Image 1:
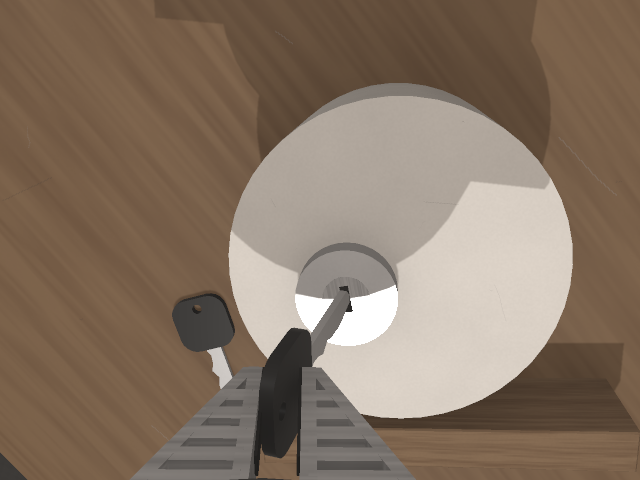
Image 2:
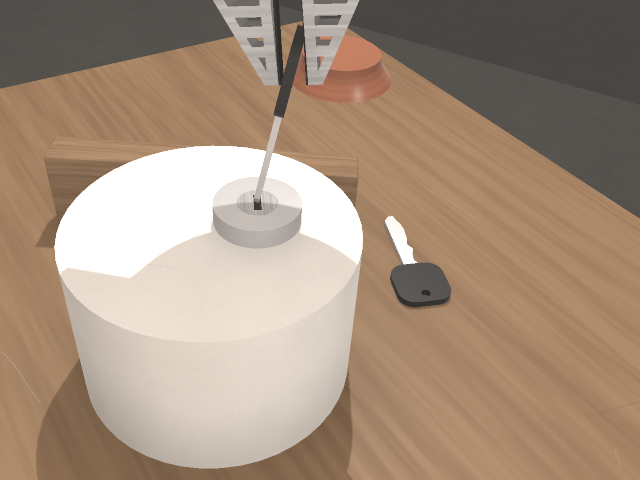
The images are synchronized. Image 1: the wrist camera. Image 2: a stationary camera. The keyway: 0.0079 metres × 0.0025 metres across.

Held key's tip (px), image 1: (346,298)
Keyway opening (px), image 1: (346,299)
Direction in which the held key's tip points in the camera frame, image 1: [0.31, -0.35, 0.88]
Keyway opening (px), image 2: (257,202)
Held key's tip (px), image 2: (256,200)
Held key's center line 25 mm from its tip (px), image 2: (274,133)
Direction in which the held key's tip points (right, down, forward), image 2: [-0.26, 0.77, 0.58]
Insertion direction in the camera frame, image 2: [-0.05, 0.76, 0.65]
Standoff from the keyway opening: 1.8 mm
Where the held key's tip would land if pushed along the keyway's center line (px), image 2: (256,204)
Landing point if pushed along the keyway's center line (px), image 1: (346,295)
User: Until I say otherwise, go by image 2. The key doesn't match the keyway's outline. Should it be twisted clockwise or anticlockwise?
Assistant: anticlockwise
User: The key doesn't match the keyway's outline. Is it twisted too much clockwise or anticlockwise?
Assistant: clockwise
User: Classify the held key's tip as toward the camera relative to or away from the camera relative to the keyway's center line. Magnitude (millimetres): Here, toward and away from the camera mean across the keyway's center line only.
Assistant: 1.0 mm toward
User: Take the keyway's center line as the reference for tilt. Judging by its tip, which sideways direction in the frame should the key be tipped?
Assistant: Right
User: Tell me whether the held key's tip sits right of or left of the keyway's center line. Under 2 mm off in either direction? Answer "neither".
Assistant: neither
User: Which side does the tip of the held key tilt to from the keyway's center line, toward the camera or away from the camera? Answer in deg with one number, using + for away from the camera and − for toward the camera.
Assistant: -2
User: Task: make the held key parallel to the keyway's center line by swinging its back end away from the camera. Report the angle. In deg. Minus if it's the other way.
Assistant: -2
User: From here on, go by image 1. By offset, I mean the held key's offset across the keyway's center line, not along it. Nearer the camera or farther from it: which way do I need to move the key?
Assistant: Farther from it.
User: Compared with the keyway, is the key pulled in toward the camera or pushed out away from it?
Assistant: Pulled in
